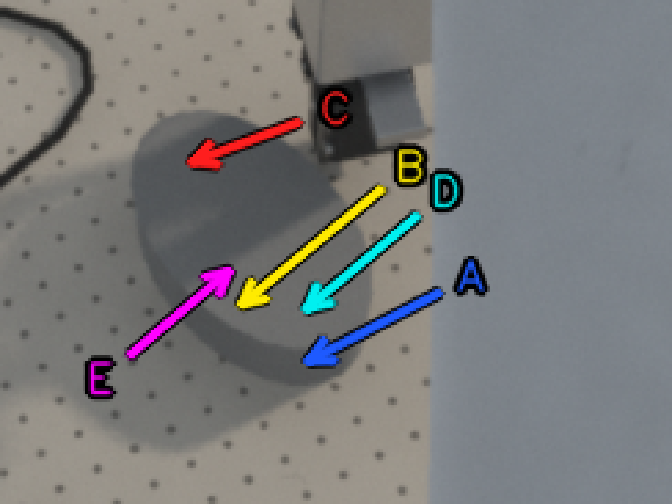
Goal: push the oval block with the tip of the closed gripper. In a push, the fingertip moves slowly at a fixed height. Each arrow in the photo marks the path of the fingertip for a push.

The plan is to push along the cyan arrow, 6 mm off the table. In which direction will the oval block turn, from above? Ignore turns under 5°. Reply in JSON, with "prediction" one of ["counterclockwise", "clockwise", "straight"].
{"prediction": "clockwise"}
